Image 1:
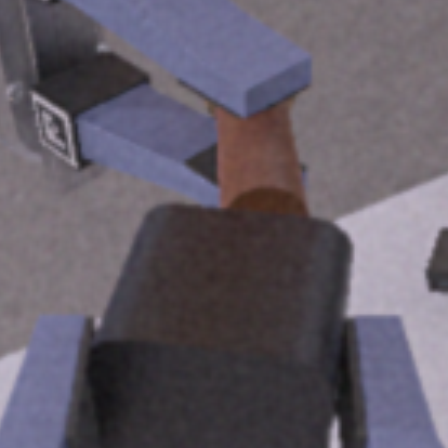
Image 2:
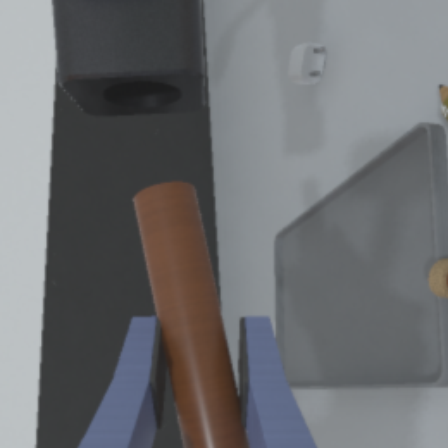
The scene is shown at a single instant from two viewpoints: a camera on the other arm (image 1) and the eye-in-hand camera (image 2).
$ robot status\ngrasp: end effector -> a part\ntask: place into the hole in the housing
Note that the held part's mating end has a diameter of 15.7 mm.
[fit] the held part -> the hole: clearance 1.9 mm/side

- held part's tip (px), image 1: [266, 228]
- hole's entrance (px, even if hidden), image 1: [236, 303]
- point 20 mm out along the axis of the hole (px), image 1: [258, 223]
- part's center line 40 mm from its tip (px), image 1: [255, 135]
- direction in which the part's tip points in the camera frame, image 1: [0.04, 0.58, -0.81]
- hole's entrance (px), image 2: [142, 95]
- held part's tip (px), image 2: [164, 195]
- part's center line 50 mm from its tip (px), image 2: [205, 390]
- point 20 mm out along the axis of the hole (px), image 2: [147, 179]
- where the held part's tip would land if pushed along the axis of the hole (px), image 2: [159, 95]
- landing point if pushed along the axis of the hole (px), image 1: [241, 323]

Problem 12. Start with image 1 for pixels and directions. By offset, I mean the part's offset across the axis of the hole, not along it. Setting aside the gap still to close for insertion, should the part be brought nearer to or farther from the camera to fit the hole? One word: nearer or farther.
nearer

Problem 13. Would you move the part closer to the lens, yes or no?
Yes

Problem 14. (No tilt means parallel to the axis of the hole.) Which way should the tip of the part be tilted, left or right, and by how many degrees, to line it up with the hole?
Left, 10 degrees

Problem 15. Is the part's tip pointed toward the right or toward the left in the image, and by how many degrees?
Toward the right, 10°

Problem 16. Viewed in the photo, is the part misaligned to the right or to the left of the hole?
Right

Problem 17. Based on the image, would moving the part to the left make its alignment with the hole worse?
No

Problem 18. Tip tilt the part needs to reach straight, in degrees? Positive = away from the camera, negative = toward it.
+12°

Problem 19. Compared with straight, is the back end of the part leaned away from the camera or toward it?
Away from the camera
